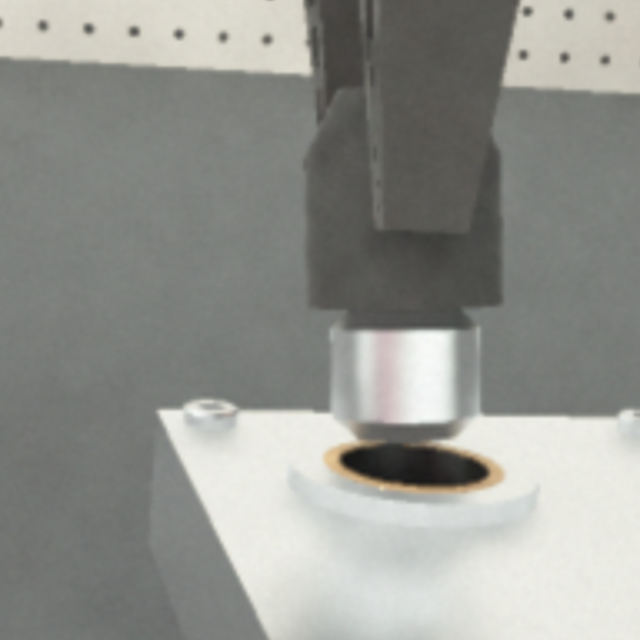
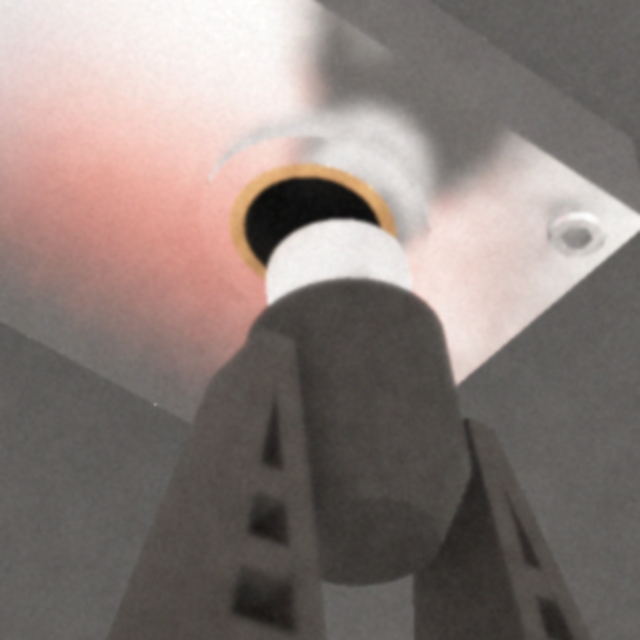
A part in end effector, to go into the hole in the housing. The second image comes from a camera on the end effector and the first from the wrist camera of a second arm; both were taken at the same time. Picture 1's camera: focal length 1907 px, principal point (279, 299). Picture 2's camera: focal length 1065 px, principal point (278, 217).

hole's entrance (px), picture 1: (413, 465)
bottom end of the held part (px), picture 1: (406, 436)
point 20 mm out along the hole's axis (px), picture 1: (430, 278)
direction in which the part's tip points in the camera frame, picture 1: [0.02, 1.00, 0.05]
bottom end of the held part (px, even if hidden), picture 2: (336, 260)
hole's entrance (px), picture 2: (312, 233)
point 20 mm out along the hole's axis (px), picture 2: (287, 356)
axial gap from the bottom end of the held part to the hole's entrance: 2.1 mm
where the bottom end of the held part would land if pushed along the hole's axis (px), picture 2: (338, 248)
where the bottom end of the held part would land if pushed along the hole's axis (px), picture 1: (404, 455)
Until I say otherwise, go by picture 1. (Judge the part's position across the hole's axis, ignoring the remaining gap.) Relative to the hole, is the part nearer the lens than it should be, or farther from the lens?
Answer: Farther
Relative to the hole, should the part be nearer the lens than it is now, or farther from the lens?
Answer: Nearer
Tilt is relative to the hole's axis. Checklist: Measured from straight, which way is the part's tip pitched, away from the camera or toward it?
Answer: The tip is pitched 9° toward the camera.
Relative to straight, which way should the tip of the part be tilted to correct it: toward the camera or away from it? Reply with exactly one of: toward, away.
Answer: away
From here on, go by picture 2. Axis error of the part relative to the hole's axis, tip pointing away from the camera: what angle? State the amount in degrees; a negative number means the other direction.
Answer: -1
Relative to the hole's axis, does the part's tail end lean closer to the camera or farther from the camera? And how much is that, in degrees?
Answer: farther, 1°
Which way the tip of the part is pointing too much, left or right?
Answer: It points too much to the left.
